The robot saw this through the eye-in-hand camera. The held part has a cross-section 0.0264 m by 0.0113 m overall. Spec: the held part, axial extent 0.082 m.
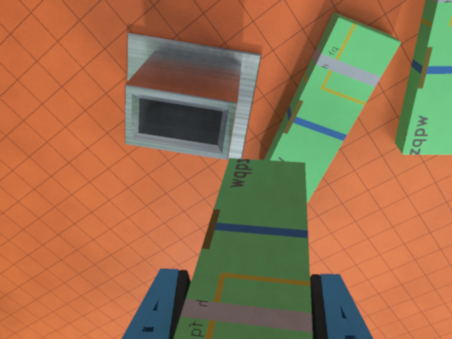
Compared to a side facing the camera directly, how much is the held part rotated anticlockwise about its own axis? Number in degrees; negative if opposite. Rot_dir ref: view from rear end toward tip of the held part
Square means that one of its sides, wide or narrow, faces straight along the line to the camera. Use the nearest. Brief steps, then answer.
Across its tip, its midline runs from [229, 171] to [303, 175]
Square to the camera, that would run from [229, 168] to [303, 178]
So it's rolled about 4° anticlockwise
Answer: 4
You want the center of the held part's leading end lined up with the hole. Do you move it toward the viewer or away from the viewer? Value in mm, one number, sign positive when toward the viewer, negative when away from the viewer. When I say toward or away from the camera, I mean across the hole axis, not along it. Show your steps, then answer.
Tip at [266, 173], hole at [178, 124]
Gap along the axis ≈ 1.4 mm
Pushed straight in, it lands at [266, 171]
Its miss has a component of 33.6 px away from the viewer
Scale that way ≈ 2.52 px/mm
Offset = 33.6 / 2.52 = 13.3 mm
Answer: 13.3
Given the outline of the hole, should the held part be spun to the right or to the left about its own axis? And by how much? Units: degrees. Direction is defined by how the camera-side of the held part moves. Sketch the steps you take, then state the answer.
Across its tip, its midline runs from [229, 171] to [303, 175]
Matched to the hole, that would run from [230, 166] to [302, 181]
So it's rolled about 9° to the left
Answer: right, 9 deg
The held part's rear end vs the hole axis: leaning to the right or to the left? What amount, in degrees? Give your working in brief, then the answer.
Tip at [266, 173]
50 mm back along its center line: [252, 278]
If it were straight, that would be at [271, 280]
The difference has a component of 19.0 px to the left
At about 4.07 px/mm, that's 19.0 / 4.07 = 4.7 mm
Its rear end leans asin(4.7 / 50) = 5° that way, so its tip points to the right
Answer: left, 5 deg
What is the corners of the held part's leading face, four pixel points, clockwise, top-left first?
[229, 157], [305, 161], [302, 189], [229, 184]
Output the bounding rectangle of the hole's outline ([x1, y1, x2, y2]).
[136, 100, 222, 148]
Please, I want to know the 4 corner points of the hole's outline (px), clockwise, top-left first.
[137, 100], [222, 113], [217, 148], [136, 135]
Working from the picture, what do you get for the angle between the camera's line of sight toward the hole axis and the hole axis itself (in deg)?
27 deg
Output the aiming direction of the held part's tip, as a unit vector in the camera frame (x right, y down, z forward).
[0.16, -0.51, 0.85]
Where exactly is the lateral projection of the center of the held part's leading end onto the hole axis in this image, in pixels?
[177, 126]
